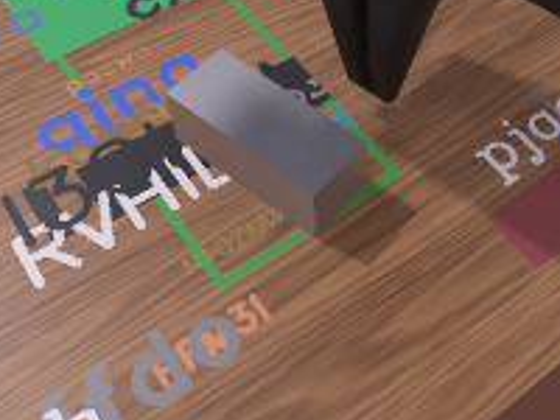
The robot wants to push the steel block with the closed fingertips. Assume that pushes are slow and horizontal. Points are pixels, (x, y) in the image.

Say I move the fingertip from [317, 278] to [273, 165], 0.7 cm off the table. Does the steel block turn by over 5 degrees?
Yes
